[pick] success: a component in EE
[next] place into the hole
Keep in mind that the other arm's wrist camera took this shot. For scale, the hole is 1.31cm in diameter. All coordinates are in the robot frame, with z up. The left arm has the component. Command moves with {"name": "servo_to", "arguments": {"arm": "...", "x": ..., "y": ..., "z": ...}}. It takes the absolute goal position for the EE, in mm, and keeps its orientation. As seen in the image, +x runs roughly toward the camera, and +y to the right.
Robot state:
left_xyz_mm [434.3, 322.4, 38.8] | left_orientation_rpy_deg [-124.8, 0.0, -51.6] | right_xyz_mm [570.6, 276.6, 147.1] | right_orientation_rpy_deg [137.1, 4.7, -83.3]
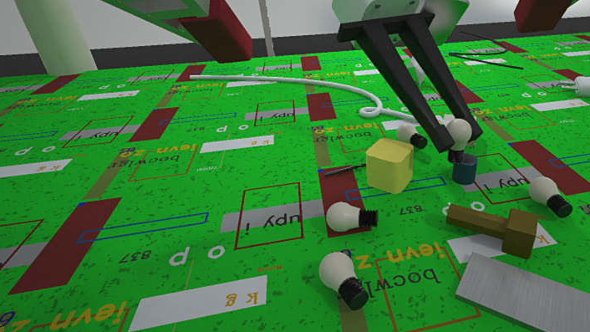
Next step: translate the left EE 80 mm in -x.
{"name": "servo_to", "arguments": {"arm": "left", "x": 354.3, "y": 322.4, "z": 38.8}}

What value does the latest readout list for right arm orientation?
[137.1, 4.7, -83.3]
